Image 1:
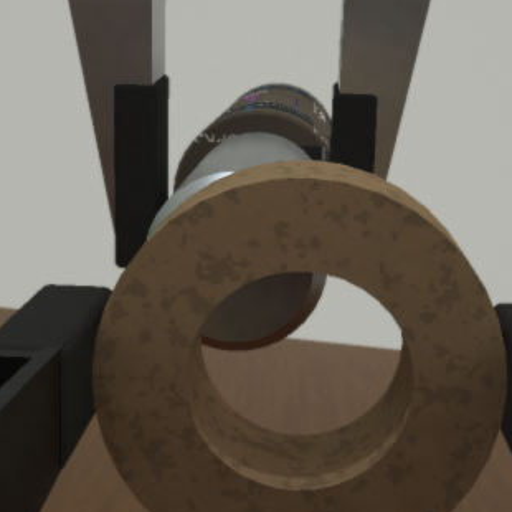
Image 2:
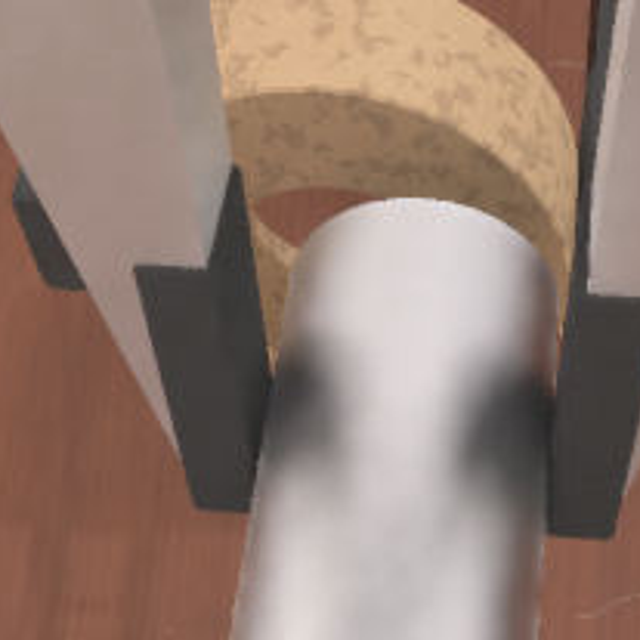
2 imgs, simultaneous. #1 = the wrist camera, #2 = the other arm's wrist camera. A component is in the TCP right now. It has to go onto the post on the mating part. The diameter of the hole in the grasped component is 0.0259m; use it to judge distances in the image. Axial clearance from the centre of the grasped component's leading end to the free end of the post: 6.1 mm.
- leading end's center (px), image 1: x=301, y=340
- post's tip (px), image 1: x=234, y=266
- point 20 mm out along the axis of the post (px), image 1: x=219, y=311
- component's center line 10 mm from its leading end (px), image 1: x=300, y=368
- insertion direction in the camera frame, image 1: [0.00, -0.14, 0.99]
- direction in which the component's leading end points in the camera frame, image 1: [0.00, -0.14, 0.99]
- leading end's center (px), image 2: x=339, y=287
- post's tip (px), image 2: x=425, y=286
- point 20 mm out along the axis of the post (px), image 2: x=443, y=128
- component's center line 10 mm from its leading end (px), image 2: x=350, y=212
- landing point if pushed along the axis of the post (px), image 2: x=332, y=336
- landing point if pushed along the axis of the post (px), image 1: x=302, y=325
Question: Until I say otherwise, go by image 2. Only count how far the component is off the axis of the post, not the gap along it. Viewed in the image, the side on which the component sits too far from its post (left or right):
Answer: Left
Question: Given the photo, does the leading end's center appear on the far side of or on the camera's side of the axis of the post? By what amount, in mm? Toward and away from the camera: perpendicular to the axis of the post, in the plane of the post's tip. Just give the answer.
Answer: 9 mm to the far side
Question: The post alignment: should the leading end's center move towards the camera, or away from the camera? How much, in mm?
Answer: 9 mm towards
